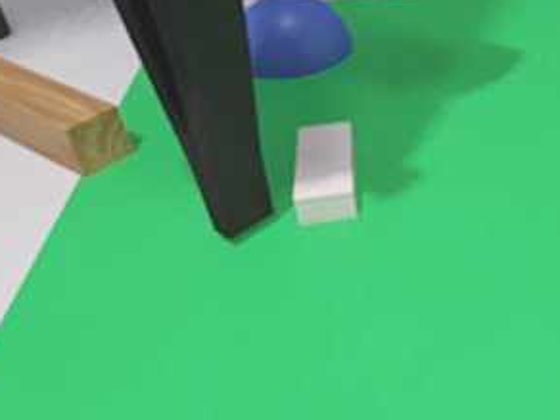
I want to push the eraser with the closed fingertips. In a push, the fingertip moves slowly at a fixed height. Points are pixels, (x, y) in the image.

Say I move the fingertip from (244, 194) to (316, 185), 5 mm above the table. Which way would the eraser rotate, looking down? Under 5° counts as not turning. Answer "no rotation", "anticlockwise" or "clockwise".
anticlockwise

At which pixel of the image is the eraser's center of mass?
(326, 170)

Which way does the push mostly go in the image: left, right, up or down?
right
